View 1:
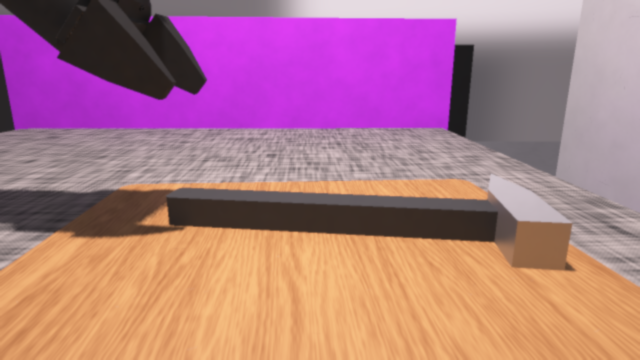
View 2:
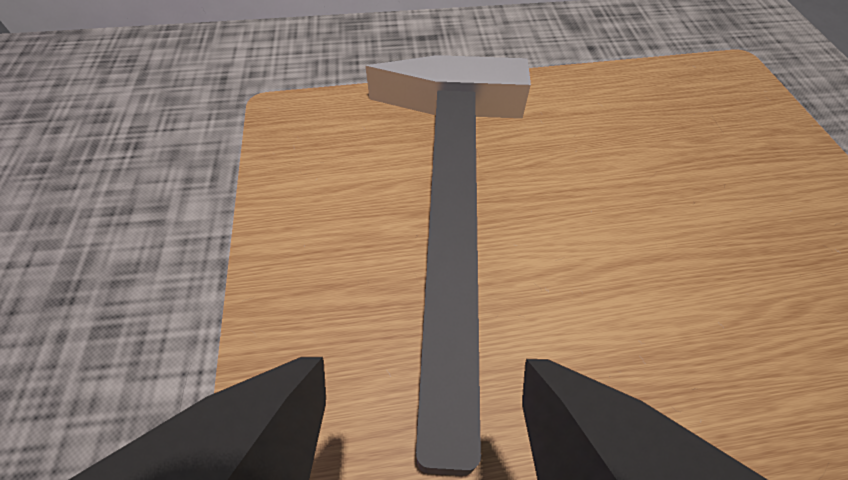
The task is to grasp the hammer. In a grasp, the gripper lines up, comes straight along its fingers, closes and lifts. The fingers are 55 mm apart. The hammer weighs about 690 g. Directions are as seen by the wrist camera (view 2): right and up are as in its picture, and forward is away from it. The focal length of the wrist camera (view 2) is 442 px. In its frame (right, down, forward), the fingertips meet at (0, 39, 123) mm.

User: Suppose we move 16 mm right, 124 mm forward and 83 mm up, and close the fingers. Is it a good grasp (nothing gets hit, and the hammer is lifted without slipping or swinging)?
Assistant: No
